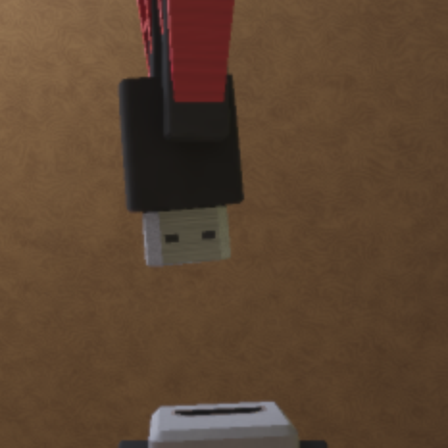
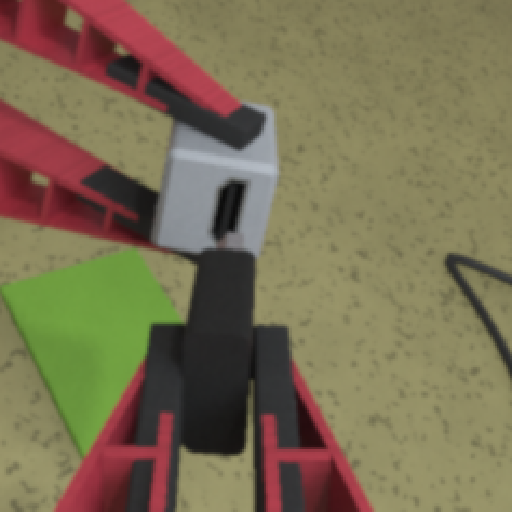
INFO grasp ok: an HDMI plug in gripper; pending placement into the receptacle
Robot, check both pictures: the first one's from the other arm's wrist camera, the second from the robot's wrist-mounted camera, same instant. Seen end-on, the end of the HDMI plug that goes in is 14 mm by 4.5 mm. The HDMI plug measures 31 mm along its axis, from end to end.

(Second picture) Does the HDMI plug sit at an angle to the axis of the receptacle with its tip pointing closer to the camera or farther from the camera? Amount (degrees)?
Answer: 4° farther

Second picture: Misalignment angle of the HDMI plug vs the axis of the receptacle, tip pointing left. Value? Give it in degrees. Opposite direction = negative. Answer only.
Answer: -3

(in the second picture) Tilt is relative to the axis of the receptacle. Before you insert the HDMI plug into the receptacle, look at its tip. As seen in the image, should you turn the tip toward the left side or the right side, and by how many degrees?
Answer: The left side, 3 degrees

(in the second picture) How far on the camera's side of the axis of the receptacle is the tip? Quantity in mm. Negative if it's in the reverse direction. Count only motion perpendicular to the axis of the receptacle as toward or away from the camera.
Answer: +4.1

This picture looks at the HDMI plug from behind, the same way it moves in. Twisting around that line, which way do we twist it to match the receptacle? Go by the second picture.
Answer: Clockwise.

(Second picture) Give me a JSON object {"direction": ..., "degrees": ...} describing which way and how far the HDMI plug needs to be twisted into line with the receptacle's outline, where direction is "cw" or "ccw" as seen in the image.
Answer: {"direction": "cw", "degrees": 9}
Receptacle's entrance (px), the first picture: (219, 411)
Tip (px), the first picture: (189, 262)
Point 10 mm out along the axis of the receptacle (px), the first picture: (217, 348)
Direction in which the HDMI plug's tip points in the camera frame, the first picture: [0.08, 0.99, -0.07]
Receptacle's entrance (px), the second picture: (227, 212)
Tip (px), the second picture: (229, 270)
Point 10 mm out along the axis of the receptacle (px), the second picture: (226, 242)
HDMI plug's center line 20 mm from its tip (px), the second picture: (220, 345)
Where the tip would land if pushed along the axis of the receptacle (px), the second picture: (231, 194)
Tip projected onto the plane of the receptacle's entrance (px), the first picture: (193, 413)

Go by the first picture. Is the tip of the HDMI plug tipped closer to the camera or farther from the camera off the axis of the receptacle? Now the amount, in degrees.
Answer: 4° farther

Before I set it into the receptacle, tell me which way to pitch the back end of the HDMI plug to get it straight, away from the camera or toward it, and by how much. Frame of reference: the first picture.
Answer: Away from the camera by 4°

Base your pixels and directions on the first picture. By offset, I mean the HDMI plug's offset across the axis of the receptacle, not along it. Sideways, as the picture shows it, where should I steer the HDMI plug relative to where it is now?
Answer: Further right

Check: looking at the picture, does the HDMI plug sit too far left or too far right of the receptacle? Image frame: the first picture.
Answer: Too far left
